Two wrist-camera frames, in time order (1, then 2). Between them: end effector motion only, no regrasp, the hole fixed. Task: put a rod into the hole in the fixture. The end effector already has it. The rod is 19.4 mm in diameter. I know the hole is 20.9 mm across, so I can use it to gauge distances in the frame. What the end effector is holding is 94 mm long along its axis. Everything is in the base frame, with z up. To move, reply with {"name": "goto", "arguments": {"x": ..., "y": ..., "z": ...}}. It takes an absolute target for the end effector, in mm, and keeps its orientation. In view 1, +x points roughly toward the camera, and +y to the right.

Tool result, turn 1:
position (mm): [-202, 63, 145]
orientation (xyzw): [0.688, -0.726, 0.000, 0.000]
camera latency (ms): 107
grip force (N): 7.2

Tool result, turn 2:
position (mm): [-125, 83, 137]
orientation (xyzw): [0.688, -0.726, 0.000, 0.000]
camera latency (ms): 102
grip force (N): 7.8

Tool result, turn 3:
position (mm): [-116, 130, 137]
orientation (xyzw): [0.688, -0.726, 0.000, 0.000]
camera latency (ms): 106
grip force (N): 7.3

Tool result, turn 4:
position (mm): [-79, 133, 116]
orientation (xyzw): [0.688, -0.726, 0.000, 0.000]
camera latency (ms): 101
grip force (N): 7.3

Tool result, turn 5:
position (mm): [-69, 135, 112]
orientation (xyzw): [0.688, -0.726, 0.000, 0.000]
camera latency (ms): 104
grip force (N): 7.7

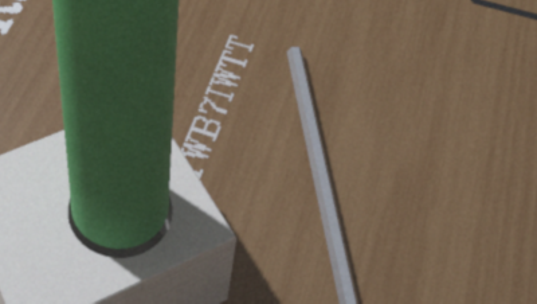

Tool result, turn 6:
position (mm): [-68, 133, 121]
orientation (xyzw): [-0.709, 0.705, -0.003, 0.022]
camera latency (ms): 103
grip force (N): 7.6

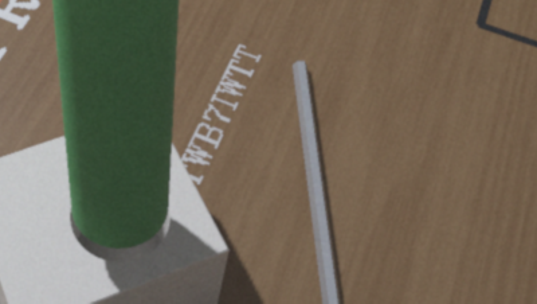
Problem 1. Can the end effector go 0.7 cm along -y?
{"name": "goto", "arguments": {"x": -68, "y": 126, "z": 121}}
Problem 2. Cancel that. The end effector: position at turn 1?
[-202, 63, 145]
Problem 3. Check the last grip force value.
7.6 N
